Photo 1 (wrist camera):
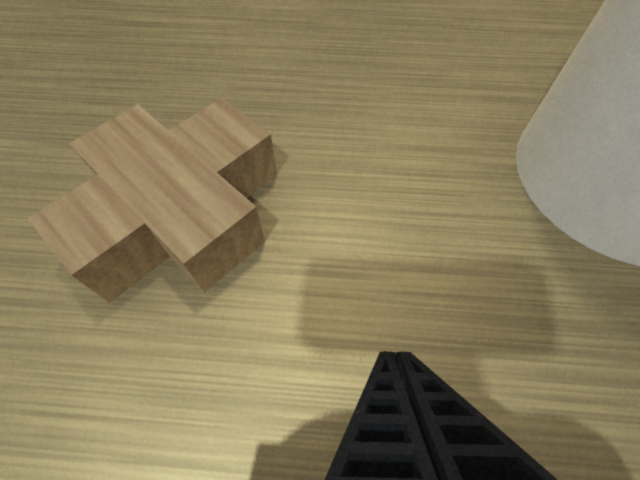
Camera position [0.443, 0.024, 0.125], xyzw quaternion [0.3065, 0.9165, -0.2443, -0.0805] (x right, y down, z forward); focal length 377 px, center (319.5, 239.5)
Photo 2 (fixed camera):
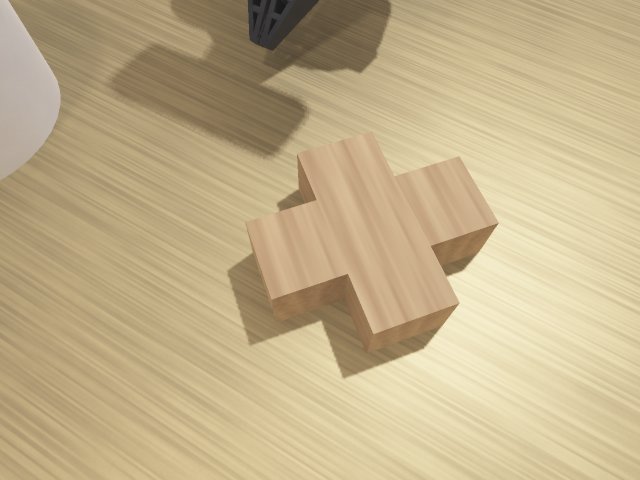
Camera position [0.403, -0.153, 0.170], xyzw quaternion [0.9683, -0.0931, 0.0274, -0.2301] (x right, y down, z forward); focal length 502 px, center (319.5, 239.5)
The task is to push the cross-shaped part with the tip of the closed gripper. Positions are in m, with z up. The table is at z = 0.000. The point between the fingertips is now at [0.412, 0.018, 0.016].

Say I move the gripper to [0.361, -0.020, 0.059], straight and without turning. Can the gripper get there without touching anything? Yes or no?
Yes

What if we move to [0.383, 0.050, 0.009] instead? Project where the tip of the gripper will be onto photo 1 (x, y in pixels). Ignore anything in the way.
[539, 393]
